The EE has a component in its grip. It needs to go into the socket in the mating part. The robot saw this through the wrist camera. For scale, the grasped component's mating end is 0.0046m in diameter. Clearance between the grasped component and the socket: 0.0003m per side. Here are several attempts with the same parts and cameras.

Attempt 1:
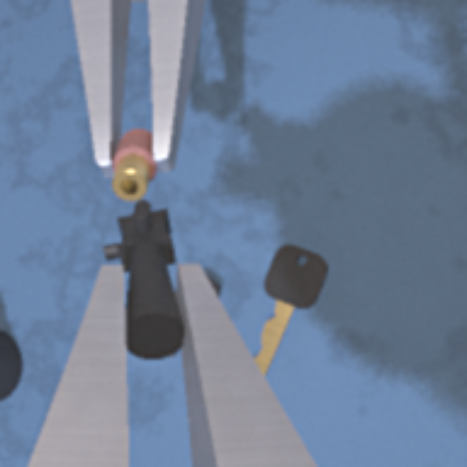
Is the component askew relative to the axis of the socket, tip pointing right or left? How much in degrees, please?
9° left
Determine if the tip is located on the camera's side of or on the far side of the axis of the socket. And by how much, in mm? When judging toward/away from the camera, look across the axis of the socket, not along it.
4 mm to the camera's side
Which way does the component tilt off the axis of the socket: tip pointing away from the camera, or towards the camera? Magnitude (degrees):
6° away
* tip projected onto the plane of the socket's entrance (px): [149, 178]
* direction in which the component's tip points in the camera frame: [0.03, -0.49, 0.87]

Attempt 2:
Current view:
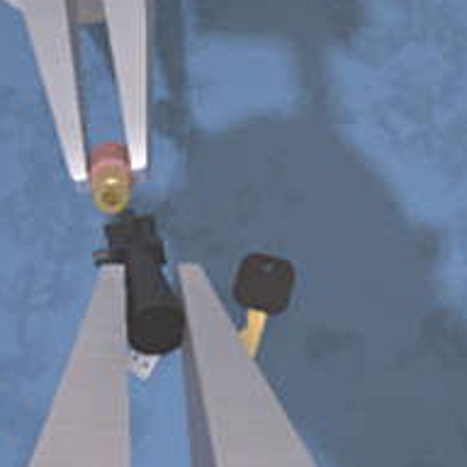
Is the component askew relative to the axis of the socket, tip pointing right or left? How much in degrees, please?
6° left
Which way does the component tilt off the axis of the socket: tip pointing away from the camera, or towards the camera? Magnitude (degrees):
4° away
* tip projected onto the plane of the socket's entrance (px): [125, 197]
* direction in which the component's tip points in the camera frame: [-0.07, -0.42, 0.91]

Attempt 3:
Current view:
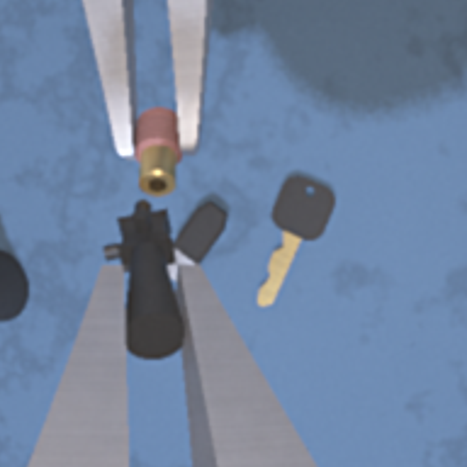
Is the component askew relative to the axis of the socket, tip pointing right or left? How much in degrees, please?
5° left
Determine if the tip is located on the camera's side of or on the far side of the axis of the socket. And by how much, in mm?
0 mm
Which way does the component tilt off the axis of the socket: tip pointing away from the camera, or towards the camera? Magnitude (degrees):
23° away
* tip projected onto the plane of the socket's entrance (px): [144, 183]
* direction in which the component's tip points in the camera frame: [0.03, -0.49, 0.87]

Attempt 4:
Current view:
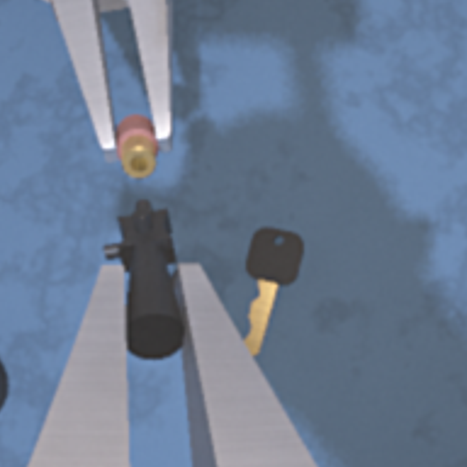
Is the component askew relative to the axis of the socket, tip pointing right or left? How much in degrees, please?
0°
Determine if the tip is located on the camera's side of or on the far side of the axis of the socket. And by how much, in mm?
0 mm
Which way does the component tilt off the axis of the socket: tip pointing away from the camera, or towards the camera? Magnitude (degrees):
0°
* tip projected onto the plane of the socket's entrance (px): [139, 163]
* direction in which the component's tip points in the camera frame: [0.03, -0.49, 0.87]

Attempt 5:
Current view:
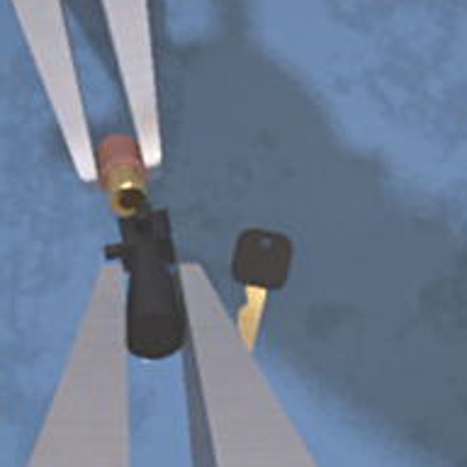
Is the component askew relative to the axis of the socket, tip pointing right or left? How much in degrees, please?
4° right
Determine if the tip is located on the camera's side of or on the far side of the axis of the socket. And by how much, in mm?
2 mm to the far side
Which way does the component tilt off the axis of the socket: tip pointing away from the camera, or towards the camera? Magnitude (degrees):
7° away
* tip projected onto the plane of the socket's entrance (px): [142, 206]
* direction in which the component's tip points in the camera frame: [0.03, -0.49, 0.87]

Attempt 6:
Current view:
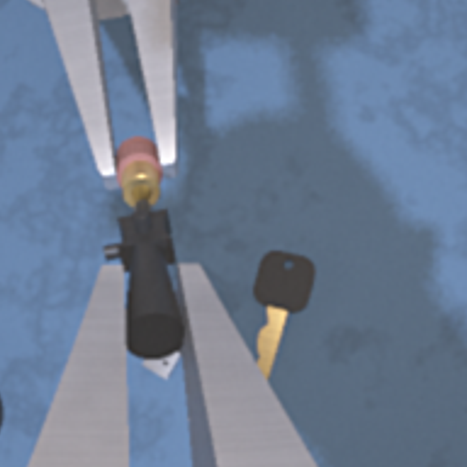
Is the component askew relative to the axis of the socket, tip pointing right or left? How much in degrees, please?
0°
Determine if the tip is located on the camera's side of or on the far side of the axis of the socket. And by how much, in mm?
0 mm
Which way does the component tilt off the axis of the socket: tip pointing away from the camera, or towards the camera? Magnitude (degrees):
0°
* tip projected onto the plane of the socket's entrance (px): [141, 193]
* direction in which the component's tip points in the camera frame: [0.03, -0.49, 0.87]

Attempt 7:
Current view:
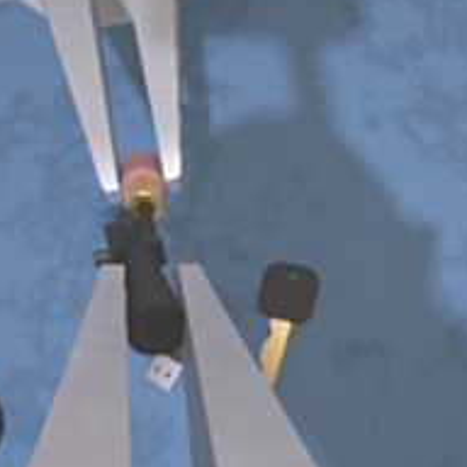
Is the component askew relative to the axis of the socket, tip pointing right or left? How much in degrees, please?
6° left
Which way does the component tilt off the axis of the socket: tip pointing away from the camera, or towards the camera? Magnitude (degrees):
4° away
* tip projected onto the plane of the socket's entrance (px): [125, 209]
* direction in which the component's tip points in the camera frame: [-0.07, -0.42, 0.91]
